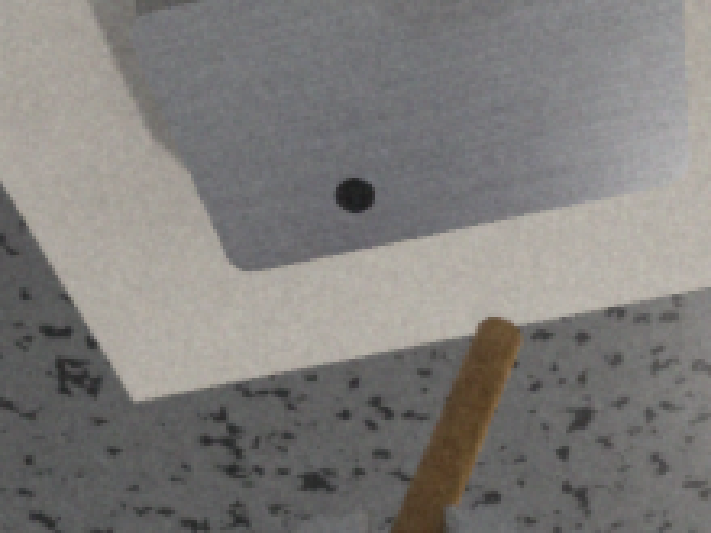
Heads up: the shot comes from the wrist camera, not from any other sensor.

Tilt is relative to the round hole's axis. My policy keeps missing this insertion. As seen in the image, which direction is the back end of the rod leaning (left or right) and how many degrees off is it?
Left, 20 degrees
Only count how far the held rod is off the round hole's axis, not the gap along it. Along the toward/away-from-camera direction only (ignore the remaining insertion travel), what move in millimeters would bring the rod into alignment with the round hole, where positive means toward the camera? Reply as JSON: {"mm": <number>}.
{"mm": -8}
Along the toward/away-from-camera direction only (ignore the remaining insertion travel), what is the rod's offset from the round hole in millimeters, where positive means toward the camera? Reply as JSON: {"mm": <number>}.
{"mm": 8}
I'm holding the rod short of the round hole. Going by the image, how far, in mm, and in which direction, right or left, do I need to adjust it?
16 mm, left
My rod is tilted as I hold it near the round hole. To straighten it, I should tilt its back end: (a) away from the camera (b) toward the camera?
a
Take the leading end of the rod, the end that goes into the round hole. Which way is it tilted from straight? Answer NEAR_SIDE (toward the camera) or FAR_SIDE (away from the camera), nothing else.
FAR_SIDE
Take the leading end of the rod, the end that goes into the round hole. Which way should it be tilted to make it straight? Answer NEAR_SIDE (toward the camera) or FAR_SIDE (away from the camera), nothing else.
NEAR_SIDE
